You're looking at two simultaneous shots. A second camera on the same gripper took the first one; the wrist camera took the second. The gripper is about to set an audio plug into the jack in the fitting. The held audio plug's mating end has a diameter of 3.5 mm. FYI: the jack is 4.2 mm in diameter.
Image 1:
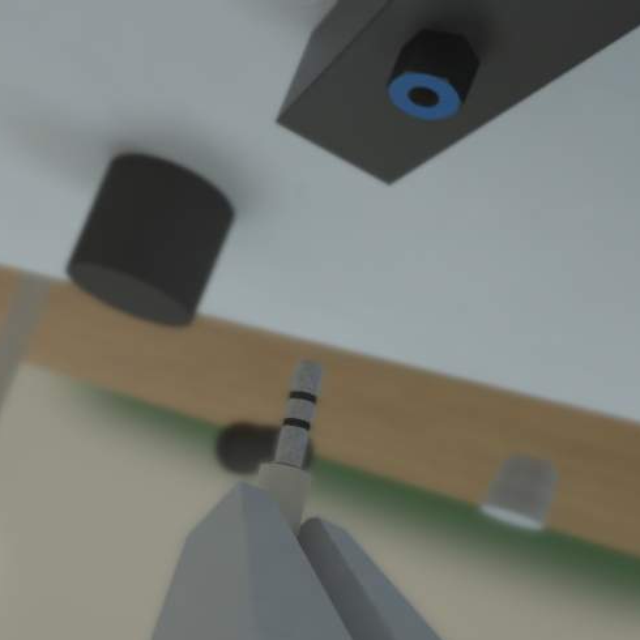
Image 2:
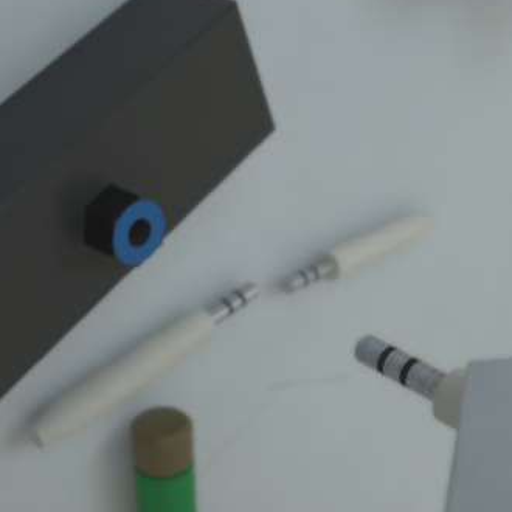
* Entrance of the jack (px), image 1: [423, 96]
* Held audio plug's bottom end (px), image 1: [310, 364]
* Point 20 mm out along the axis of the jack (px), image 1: [367, 237]
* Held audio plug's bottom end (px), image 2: [362, 346]
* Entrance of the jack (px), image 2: [139, 232]
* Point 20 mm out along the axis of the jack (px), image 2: [249, 283]
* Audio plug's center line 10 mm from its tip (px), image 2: [425, 380]
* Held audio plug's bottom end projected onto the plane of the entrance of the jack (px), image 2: [138, 241]
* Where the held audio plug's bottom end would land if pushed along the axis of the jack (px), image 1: [420, 90]
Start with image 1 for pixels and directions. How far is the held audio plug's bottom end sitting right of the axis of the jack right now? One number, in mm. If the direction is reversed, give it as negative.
-0.6
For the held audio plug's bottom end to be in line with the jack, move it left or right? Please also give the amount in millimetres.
0.6 mm right
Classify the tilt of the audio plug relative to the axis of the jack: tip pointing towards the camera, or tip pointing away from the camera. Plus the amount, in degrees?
4 degrees away
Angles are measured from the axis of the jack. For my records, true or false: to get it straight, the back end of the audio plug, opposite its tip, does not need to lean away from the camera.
False
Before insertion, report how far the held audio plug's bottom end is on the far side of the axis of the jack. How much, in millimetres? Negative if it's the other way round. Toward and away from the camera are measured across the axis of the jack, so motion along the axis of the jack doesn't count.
-1.1
